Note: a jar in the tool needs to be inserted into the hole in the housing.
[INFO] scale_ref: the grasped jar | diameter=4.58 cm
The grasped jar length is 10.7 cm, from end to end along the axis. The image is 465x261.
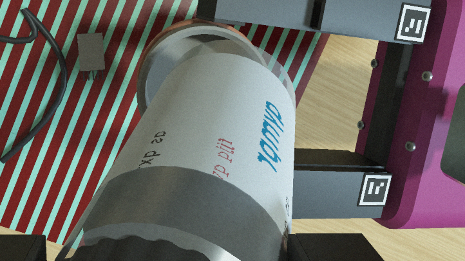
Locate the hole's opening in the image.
x=204, y=94

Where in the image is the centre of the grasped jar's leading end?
x=229, y=98

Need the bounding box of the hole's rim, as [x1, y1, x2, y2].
[144, 34, 264, 151]

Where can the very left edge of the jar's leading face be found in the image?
x=171, y=92

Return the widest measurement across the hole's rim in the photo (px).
120 px

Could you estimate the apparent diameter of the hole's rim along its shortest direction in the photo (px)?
116 px

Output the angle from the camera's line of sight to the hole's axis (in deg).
12°

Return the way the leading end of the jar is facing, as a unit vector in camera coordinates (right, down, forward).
[0.25, -0.41, 0.88]

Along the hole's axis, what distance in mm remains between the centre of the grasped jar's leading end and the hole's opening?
Can't tell exactly when looking along the axis: roughly 4 to 24 mm. A side view would settle it.

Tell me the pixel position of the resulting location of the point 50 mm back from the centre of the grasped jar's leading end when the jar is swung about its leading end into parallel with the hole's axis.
x=254, y=139

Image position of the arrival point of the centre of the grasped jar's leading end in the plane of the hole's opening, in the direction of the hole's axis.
x=222, y=87

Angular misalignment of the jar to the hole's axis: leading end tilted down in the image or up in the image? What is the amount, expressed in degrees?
up, 15°

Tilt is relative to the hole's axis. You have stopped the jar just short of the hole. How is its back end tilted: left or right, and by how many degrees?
Left, 14°

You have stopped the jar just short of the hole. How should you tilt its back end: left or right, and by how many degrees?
Right, 14°

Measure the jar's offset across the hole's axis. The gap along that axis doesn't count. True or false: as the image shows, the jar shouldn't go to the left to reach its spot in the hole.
False

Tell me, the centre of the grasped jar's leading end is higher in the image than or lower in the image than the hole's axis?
higher

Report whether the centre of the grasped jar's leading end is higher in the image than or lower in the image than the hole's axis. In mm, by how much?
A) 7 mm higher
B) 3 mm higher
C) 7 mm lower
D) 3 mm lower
B
